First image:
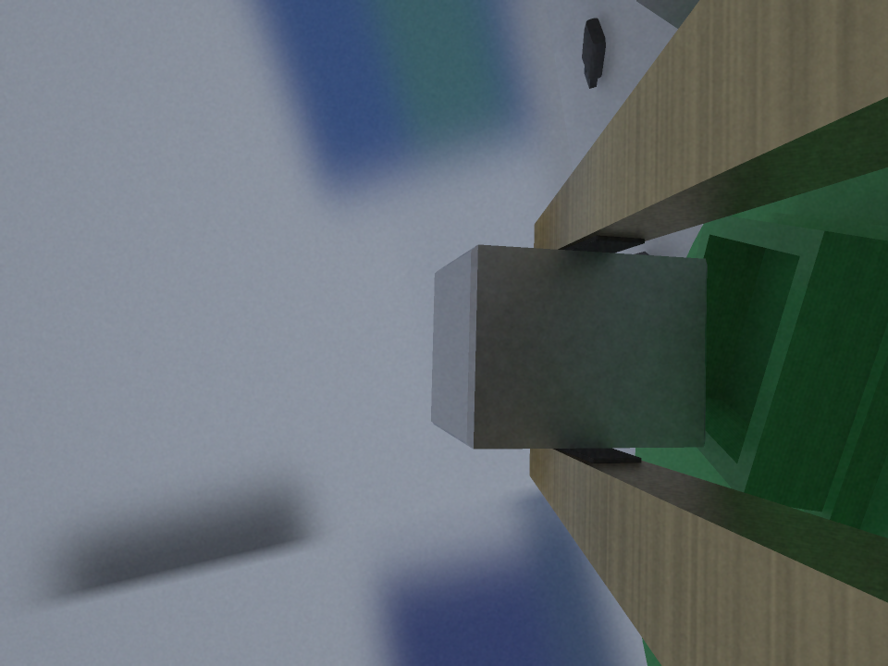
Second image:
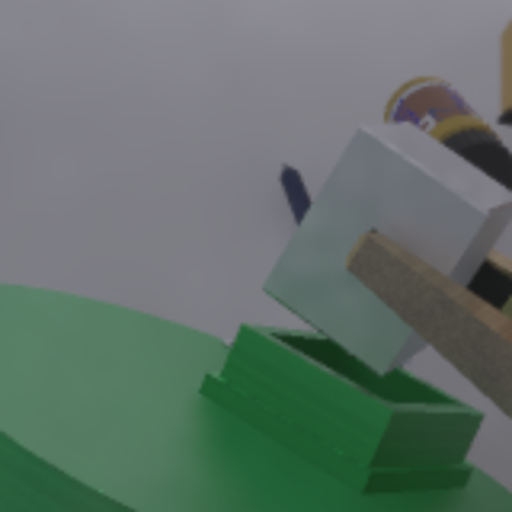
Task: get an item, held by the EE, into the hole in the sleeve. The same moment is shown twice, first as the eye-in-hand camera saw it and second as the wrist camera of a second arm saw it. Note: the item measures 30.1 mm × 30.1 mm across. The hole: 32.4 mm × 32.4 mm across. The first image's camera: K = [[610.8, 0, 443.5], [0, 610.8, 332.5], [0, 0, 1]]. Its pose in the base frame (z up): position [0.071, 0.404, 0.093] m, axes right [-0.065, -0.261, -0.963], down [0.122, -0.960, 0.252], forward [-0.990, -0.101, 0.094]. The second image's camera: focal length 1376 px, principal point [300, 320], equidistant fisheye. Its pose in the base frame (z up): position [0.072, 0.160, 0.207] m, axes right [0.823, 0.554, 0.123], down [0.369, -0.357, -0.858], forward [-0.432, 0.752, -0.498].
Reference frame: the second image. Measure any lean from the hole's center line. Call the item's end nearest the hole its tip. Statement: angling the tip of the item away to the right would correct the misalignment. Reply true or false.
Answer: true
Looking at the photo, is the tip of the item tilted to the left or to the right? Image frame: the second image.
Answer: To the left.
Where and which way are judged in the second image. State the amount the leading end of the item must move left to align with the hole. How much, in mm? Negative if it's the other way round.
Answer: -8.1
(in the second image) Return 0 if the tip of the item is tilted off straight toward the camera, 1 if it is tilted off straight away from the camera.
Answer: 1
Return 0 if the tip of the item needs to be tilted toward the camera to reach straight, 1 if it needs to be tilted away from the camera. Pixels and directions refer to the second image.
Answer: 0
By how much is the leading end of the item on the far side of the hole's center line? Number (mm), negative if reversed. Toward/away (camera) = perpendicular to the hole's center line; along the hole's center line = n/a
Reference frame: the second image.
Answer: -2.1
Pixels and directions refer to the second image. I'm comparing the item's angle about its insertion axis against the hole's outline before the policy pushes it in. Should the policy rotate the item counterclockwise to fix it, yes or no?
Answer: No.
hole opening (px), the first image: [721, 336]
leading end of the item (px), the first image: [657, 352]
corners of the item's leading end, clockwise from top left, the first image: [621, 283], [707, 264], [705, 441], [619, 421]
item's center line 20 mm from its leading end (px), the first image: [555, 349]
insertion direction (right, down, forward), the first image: [0.99, 0.15, 0.01]
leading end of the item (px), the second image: [345, 321]
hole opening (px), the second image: [366, 369]
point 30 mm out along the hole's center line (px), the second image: [423, 238]
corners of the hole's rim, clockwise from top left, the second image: [266, 332], [348, 342], [463, 405], [387, 402]
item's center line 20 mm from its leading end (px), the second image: [395, 242]
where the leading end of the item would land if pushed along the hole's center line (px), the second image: [330, 356]
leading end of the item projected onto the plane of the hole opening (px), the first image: [700, 358]
